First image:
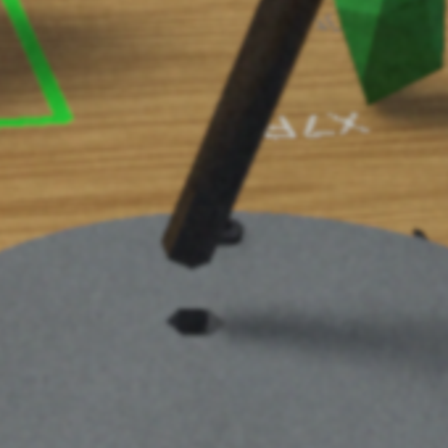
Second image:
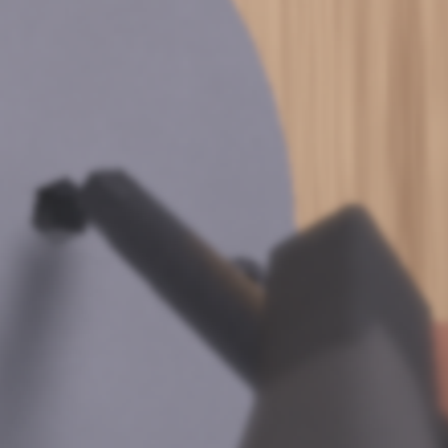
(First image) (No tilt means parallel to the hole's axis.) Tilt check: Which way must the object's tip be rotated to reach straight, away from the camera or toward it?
The tip must be rotated 6° toward the camera.
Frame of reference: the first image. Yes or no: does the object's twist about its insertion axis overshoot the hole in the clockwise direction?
Yes
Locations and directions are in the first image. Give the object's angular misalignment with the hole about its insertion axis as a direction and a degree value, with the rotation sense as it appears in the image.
clockwise 15 deg
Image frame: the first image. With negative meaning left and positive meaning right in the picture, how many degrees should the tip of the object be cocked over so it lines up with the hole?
16°
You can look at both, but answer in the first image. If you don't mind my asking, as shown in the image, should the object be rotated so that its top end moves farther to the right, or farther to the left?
Its top end should move 16° farther to the left.
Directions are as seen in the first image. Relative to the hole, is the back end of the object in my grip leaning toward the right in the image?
Yes
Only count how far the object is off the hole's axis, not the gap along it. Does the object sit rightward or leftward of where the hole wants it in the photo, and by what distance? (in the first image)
Leftward, 1.9 mm
